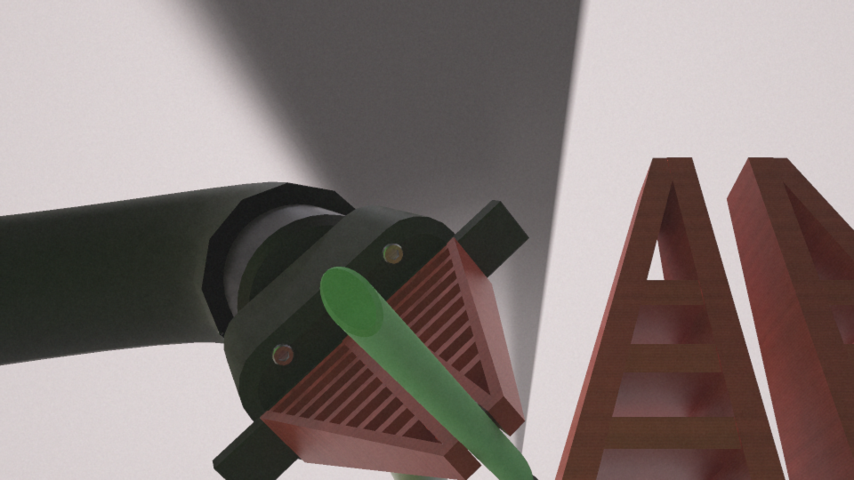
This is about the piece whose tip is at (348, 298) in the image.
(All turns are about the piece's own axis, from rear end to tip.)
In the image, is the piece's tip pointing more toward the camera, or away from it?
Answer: Toward
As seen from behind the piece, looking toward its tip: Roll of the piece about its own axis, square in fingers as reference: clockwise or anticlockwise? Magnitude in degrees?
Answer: 5 degrees anticlockwise
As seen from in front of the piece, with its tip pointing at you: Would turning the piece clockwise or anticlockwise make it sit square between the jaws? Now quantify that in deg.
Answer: 5 degrees anticlockwise
